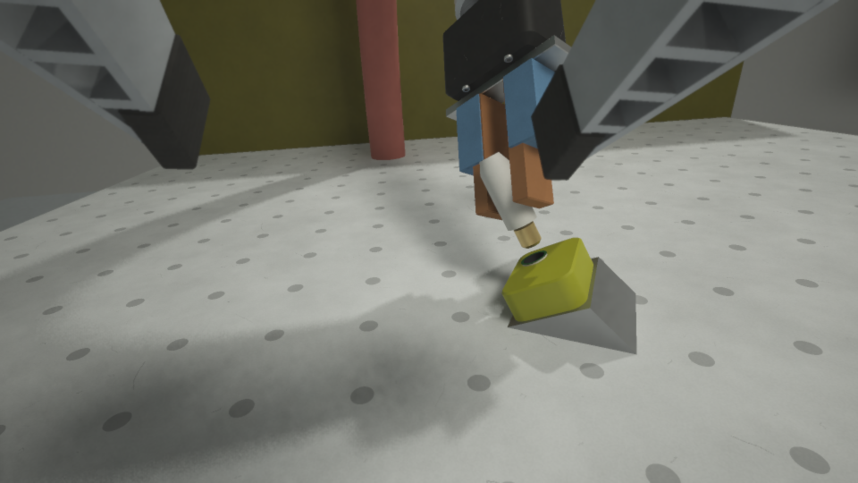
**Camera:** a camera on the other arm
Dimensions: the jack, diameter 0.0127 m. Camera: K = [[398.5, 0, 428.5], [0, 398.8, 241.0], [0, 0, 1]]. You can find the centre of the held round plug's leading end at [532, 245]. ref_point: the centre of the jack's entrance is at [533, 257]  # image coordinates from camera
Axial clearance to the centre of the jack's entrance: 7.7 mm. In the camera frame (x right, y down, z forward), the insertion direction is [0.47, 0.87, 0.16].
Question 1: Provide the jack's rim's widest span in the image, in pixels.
23 px
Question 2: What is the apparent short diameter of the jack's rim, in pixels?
7 px
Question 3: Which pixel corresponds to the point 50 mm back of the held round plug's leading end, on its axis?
[493, 165]
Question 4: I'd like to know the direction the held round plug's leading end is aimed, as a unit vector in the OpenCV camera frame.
[0.47, 0.87, 0.13]
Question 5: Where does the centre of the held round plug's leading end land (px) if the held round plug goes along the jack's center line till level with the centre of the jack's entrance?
[538, 256]
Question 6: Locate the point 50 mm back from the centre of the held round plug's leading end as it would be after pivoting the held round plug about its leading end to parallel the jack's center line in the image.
[493, 166]
